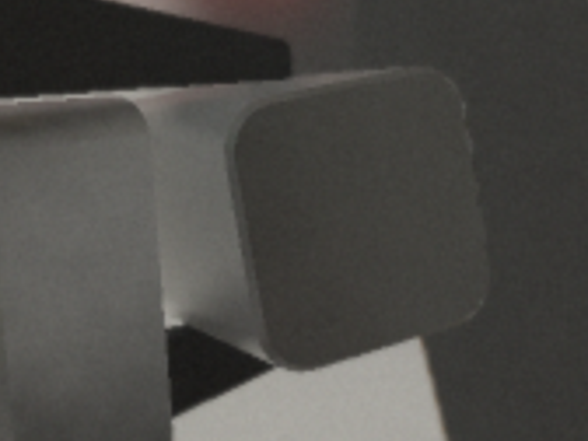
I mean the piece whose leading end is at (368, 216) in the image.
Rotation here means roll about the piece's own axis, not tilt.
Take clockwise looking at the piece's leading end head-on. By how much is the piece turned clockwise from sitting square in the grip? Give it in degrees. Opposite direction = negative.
-6

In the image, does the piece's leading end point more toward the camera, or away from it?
toward

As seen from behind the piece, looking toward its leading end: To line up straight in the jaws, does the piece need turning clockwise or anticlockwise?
anticlockwise
